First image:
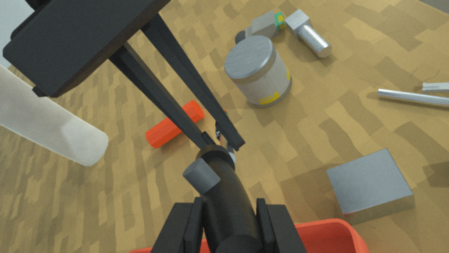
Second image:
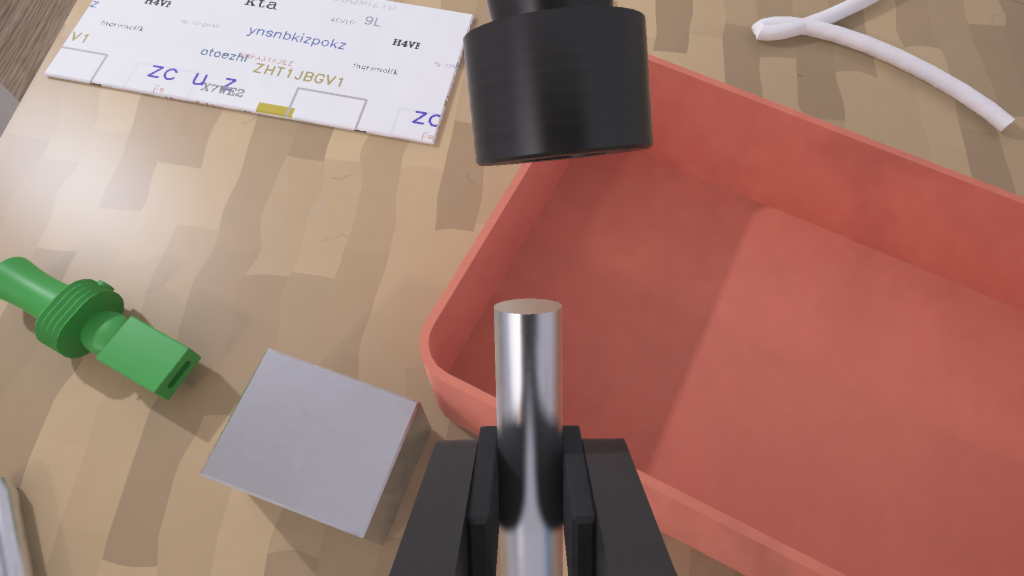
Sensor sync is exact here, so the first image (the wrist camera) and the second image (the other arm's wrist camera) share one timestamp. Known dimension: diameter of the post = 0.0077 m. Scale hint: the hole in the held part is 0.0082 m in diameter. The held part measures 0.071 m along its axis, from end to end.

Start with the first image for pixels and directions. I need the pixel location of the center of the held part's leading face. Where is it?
(213, 162)
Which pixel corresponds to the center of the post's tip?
(228, 159)
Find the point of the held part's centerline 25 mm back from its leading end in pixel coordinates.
(218, 180)
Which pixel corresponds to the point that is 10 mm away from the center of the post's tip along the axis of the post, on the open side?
(229, 165)
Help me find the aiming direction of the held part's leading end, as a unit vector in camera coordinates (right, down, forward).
[-0.12, -0.15, 0.98]
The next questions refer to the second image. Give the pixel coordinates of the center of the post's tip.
(527, 306)
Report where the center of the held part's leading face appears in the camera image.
(563, 157)
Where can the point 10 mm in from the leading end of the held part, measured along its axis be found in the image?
(554, 47)
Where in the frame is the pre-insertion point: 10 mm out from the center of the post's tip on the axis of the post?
(526, 216)
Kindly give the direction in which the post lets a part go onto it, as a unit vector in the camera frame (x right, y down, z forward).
[0.02, 0.98, 0.20]
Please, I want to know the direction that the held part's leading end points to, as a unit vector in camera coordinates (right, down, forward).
[0.10, 0.98, 0.17]
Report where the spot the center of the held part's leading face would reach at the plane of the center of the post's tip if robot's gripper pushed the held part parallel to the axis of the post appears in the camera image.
(564, 323)
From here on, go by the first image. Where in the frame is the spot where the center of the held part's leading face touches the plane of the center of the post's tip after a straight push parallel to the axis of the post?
(213, 152)
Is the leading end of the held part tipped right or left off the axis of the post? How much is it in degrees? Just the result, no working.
5 deg left
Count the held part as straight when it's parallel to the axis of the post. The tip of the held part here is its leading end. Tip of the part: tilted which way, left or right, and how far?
5° to the left
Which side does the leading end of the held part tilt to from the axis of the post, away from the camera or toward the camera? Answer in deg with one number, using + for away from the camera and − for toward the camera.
1
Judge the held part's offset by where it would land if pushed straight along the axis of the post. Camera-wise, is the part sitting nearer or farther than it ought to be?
nearer
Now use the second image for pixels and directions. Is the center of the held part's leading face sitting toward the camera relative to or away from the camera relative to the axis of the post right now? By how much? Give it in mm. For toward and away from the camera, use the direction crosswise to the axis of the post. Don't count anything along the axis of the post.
8 mm toward
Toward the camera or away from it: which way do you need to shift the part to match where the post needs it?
Away
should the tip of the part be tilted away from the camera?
yes
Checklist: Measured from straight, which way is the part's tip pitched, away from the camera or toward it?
The tip is pitched 2° toward the camera.
